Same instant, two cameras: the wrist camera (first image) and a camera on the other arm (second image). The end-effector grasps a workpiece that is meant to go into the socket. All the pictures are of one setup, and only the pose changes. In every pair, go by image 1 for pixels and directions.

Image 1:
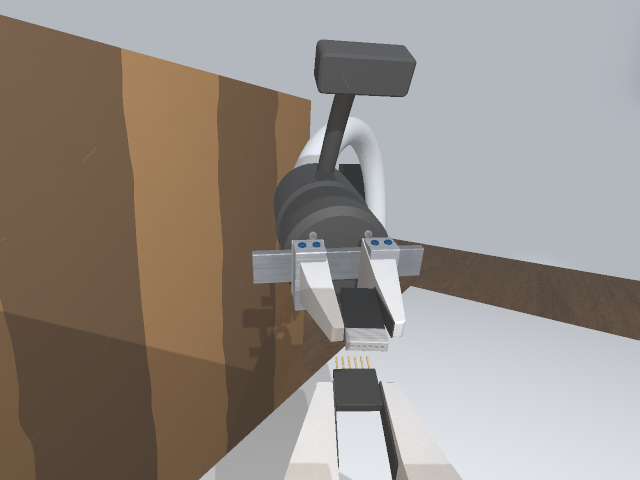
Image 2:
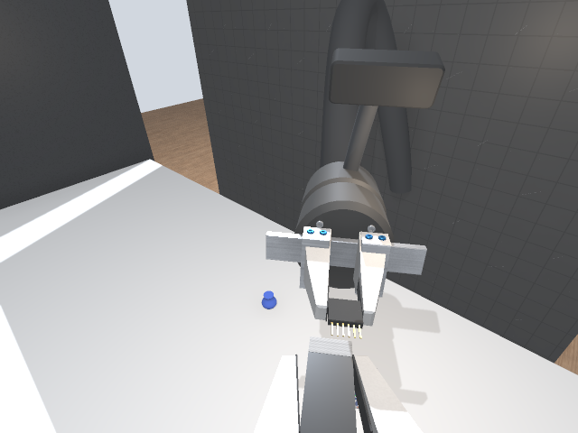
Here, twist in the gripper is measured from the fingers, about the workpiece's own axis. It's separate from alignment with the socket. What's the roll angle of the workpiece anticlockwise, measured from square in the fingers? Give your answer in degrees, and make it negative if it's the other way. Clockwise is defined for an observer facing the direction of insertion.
0
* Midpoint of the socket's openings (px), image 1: (367, 346)
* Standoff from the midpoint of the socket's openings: 5.3 mm

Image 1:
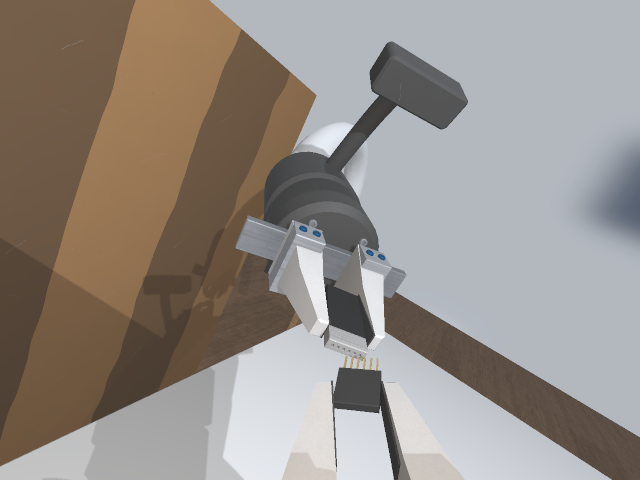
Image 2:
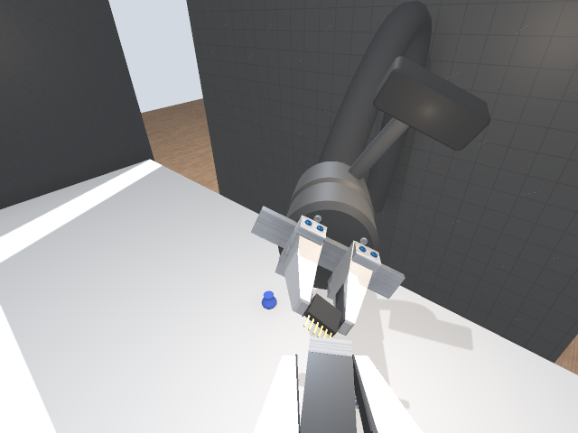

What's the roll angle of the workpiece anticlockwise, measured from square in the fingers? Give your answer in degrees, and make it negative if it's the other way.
6

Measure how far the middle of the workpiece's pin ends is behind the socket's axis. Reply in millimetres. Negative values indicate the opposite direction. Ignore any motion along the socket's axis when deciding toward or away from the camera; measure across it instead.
2.8
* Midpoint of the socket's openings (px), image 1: (346, 350)
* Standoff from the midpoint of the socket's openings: 2.2 mm

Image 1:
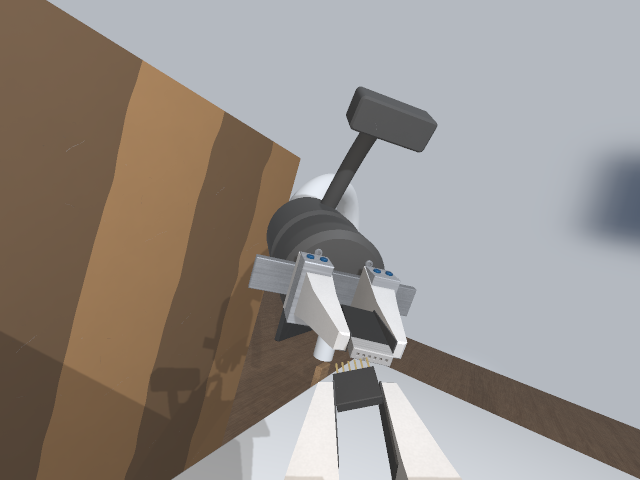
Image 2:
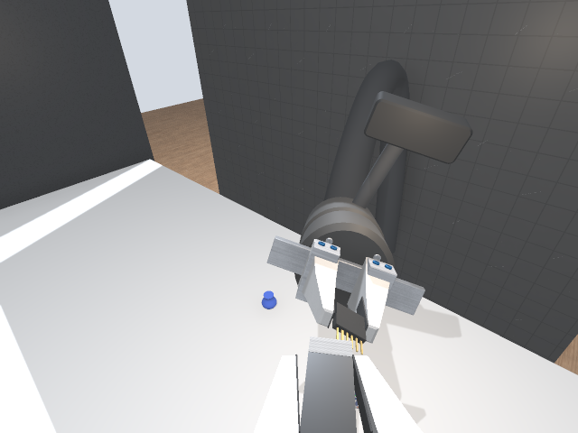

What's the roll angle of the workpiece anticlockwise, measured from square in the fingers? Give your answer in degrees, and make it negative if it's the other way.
13
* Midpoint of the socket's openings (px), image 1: (372, 357)
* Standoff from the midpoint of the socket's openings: 1.5 mm

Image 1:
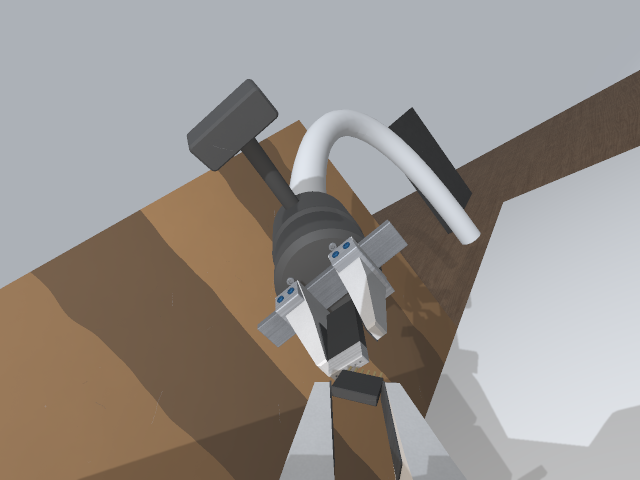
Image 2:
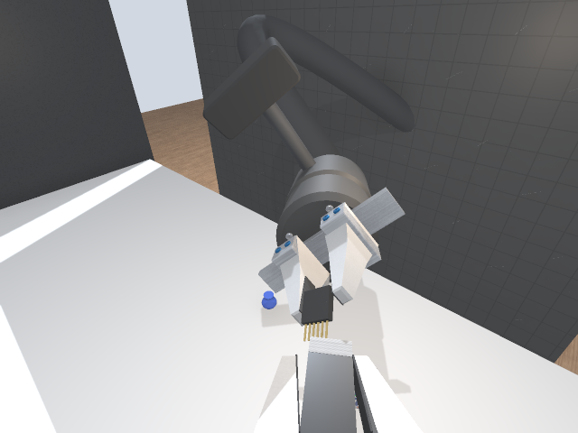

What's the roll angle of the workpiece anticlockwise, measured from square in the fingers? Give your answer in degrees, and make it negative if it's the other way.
-4

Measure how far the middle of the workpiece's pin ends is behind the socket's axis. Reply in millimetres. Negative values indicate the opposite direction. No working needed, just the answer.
-1.4
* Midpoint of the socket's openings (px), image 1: (348, 369)
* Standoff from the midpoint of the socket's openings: 2.9 mm

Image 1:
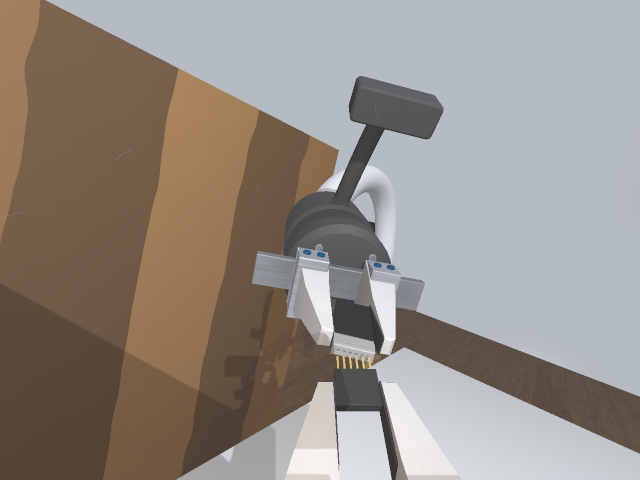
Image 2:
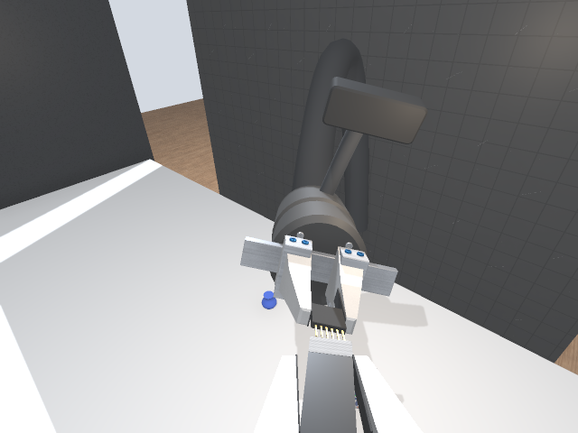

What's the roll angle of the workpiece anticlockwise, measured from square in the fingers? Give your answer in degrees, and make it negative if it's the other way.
0

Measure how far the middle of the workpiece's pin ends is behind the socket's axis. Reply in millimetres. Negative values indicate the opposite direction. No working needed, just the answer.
0.1
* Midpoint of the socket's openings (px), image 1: (352, 353)
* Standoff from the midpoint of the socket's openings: 2.0 mm

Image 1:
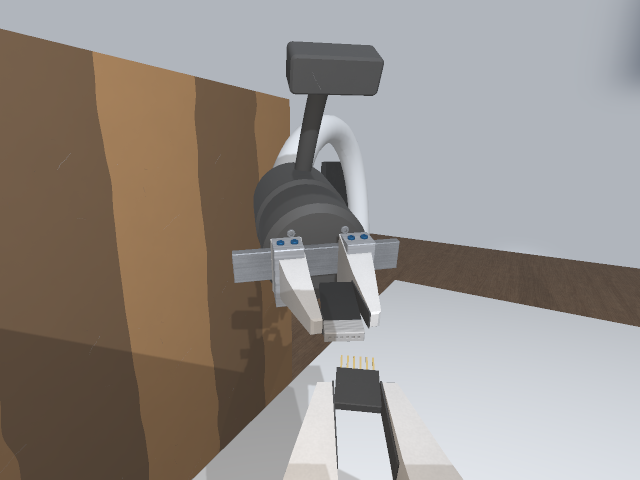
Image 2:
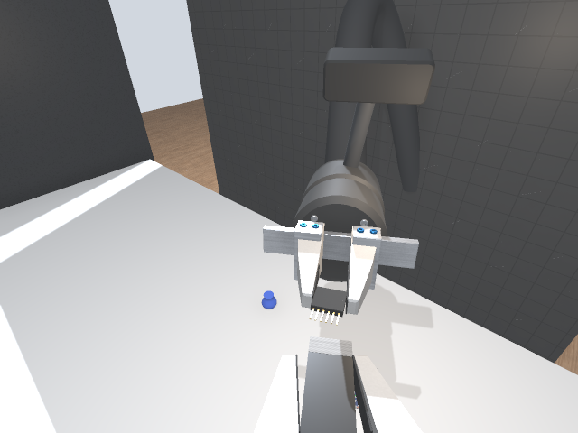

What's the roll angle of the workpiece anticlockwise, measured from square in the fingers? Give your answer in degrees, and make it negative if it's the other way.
0
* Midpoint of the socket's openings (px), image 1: (344, 337)
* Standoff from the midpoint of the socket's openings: 12.1 mm
